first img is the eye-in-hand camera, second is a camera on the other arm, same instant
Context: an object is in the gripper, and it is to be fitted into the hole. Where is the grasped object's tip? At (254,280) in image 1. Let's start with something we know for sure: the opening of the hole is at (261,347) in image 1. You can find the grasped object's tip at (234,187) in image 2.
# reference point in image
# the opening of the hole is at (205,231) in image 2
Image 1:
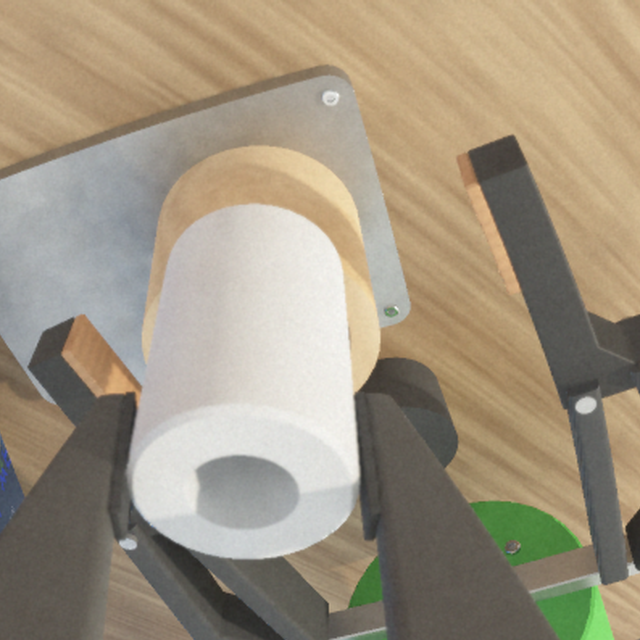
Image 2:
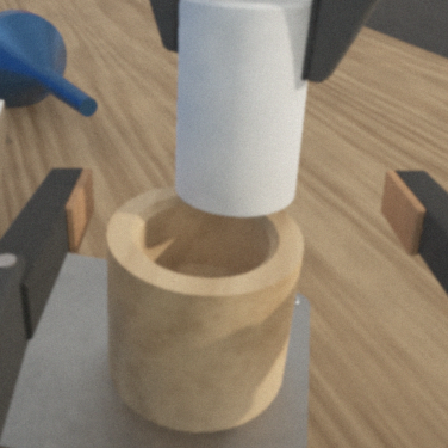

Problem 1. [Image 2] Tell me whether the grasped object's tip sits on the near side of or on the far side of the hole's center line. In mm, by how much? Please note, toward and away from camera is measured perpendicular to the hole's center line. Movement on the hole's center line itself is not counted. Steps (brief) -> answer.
Image 2: tip at (234,187), hole at (205,231)
Image 1: tip at (254,280), hole at (261,347)
Let g be the gap along the axis, d the offset away from image 2's camera, and s the offset to the right in image 2
s ≈ 6.8 mm
In image 2 it looks 13.0 mm out along the axis: 0.84 g + 0.55 d - 0.01 s = 13.0
In image 1 it looks -12.8 mm out along the axis: 0.66 g - 0.69 d - 0.29 s = -12.8
Solving: g = 3.2 mm, d = 18.8 mm
Final answer: 18.8 mm to the far side
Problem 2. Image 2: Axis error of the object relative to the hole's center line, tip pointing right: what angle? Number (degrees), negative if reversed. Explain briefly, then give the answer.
Tip at (234,187)
50 mm back along its center line: (246,8)
If it were straight, that would be at (251,10)
The difference has a component of 5.0 px left
At about 4.02 px/mm, that's 5.0 / 4.02 = 1.2 mm
Its tail end leans asin(1.2 / 50) = 1° that way, so its tip points right
Final answer: +1
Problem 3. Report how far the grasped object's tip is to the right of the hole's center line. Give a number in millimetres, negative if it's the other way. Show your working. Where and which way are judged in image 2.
Tip at (234,187), hole at (205,231)
Gap along the axis ≈ 3.4 mm
Pushed straight in, it lands at (233,197)
Its miss has a component of 24.9 px right
Scale that way ≈ 3.67 px/mm
Offset = 24.9 / 3.67 = 6.8 mm
Final answer: +6.8
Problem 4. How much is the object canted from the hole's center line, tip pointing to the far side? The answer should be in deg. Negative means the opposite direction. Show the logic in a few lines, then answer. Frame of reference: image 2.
Tip at (234,187)
50 mm back along its center line: (246,8)
If it were straight, that would be at (251,10)
The difference has a component of 1.8 px to the far side
At about 0.81 px/mm, that's 1.8 / 0.81 = 2.2 mm
Its tail end leans asin(2.2 / 50) = 3° that way, so its tip points to the near side
Final answer: -3
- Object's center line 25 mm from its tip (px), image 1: (249,365)
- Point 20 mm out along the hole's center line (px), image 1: (262,415)
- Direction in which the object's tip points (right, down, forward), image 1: [0.04, -0.71, 0.70]
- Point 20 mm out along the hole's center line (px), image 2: (210,162)
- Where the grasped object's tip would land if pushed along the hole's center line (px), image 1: (254,270)
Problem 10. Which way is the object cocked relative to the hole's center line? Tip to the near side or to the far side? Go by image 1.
Far side
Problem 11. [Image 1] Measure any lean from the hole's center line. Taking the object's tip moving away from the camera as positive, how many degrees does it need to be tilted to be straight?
-2°
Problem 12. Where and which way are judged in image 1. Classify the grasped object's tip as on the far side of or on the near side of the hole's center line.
Near side
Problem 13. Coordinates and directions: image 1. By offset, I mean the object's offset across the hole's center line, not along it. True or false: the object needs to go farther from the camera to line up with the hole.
True
